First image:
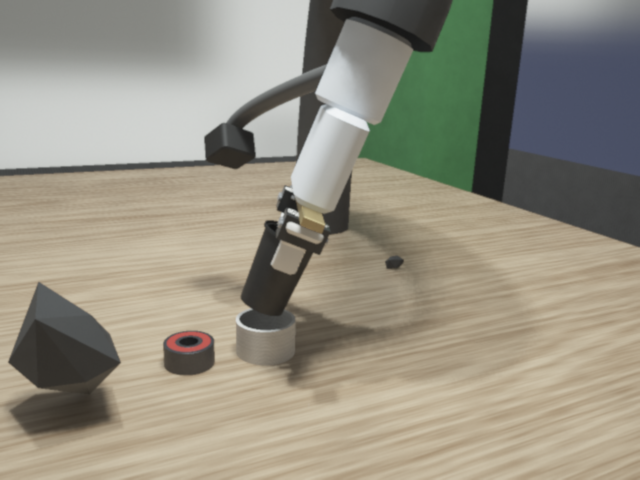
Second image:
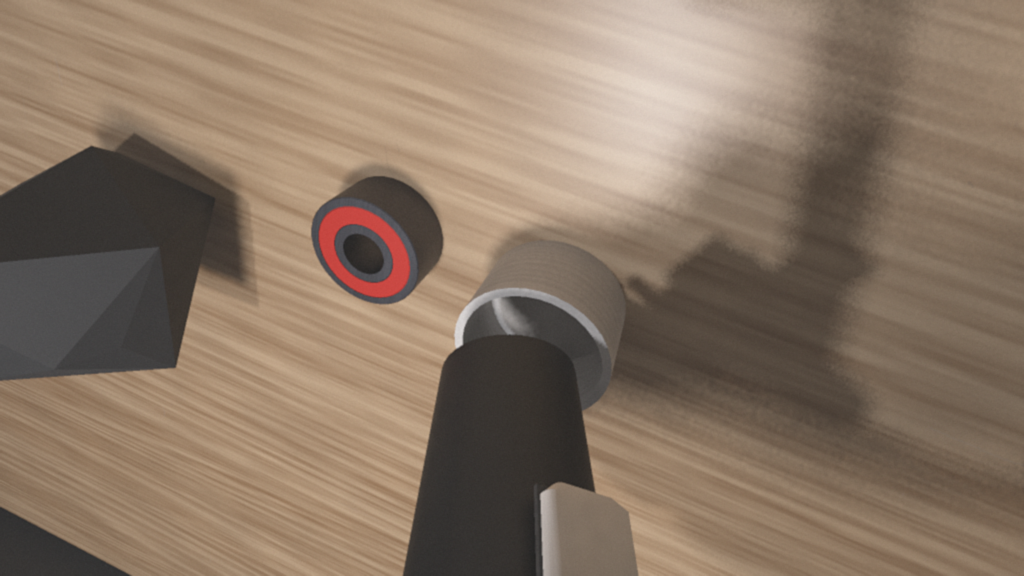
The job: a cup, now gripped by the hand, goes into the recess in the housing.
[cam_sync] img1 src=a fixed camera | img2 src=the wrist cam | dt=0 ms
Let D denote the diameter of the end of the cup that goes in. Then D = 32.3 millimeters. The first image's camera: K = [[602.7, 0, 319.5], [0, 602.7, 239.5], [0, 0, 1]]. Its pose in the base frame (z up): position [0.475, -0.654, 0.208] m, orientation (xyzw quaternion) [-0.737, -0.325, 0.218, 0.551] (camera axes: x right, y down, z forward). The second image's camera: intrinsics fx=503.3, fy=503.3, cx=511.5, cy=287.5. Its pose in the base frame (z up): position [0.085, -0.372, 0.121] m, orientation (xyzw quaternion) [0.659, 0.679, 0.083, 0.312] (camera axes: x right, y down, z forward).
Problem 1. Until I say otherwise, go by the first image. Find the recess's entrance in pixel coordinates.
[265, 318]
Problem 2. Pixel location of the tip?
[261, 304]
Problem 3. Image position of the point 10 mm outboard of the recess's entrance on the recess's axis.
[266, 305]
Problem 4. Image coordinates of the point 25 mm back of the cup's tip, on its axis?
[275, 273]
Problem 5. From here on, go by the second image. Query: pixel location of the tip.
[508, 377]
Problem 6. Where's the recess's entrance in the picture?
[529, 357]
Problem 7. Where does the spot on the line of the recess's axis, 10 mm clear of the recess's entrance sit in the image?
[517, 383]
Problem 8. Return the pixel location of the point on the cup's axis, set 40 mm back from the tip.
[506, 557]
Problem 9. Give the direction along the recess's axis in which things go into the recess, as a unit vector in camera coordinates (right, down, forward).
[0.31, -0.52, 0.79]
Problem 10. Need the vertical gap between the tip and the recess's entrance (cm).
1.10 cm
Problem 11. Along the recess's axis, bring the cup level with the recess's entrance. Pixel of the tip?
[522, 348]
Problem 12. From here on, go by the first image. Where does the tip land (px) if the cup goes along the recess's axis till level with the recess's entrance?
[261, 318]
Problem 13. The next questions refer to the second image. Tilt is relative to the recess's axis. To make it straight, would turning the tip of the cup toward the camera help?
No
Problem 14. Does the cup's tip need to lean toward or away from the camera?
It needs to lean away from the camera.
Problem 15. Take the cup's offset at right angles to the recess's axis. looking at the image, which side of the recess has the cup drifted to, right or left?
left
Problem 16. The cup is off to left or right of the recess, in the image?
Left
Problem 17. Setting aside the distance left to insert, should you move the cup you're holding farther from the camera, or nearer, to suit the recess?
Farther
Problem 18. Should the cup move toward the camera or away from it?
away
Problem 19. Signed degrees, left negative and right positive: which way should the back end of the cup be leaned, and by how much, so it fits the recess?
-21°
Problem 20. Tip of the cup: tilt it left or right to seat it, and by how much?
Right by 21°
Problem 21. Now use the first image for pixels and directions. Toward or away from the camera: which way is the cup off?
Away from the camera
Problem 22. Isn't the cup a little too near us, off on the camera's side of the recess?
No
